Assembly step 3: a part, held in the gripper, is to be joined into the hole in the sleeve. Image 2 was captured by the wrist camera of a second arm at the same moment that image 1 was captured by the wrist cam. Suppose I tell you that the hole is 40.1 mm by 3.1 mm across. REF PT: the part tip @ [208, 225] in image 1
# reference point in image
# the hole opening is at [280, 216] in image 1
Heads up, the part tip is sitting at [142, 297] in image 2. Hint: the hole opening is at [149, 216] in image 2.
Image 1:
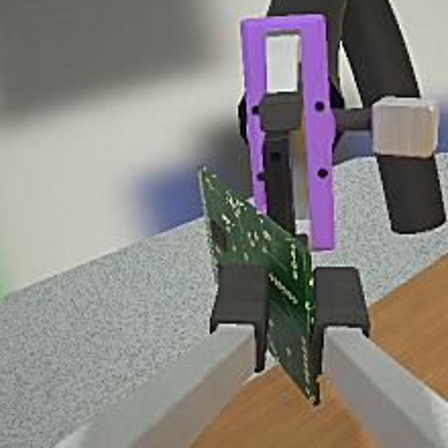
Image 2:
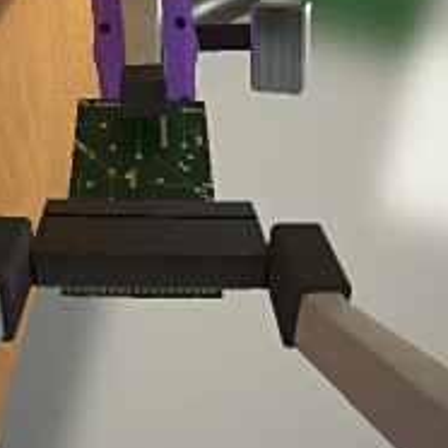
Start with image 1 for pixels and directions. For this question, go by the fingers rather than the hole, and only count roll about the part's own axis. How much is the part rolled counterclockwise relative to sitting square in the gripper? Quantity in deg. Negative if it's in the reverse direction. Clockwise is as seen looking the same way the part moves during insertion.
7

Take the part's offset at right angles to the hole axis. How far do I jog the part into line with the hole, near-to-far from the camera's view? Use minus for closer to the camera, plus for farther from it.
-8.5 mm

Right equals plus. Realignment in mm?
20.6 mm

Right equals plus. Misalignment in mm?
-20.6 mm

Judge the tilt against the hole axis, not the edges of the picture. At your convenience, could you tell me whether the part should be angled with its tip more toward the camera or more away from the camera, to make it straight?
Toward

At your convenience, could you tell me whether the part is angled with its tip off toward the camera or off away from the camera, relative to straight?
Away
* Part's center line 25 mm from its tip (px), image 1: [237, 257]
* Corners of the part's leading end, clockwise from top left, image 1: [196, 166], [201, 165], [219, 278], [214, 280]
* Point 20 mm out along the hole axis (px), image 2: [148, 178]
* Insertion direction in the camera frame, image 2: [0.02, 0.37, -0.93]
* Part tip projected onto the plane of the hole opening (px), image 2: [142, 299]
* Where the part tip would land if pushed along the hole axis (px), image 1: [208, 224]

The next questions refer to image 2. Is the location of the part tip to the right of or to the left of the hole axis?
Left

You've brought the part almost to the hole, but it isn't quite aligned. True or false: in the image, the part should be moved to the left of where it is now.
False

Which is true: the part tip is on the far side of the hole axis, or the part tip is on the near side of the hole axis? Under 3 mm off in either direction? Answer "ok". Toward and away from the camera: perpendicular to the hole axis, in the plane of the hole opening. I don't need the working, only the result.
Far side

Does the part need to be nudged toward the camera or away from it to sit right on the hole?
Toward it
